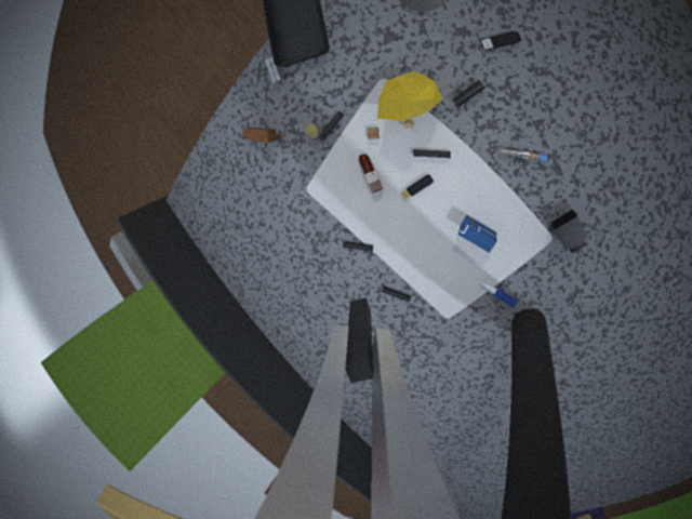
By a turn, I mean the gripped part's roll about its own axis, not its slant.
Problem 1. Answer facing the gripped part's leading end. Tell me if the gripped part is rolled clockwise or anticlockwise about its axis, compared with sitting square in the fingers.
Clockwise
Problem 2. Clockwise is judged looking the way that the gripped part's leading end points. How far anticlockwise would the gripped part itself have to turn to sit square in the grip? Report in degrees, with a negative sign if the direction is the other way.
-23
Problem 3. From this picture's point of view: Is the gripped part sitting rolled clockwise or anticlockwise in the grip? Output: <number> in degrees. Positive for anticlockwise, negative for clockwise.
23
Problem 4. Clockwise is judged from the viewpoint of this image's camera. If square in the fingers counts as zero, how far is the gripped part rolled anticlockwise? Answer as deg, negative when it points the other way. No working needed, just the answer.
23
